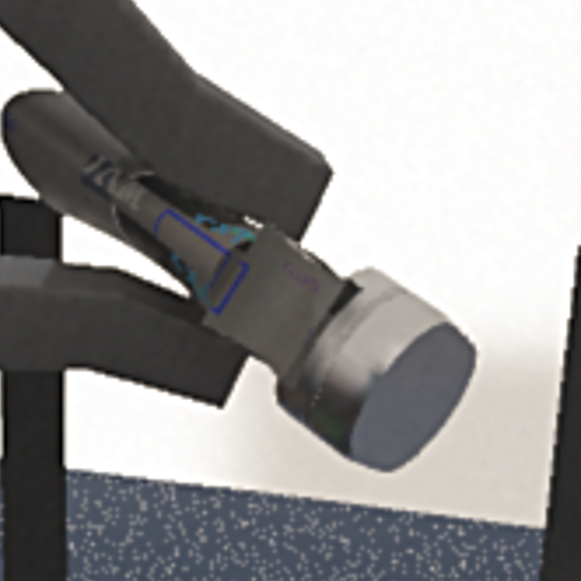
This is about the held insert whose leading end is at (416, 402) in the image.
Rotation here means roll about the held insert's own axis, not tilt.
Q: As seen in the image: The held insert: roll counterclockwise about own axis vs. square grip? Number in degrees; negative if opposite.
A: -16
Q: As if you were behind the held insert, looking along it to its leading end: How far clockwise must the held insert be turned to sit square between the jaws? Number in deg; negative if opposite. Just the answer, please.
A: 16
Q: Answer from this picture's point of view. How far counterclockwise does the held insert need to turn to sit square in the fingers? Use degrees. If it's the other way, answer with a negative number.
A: 16
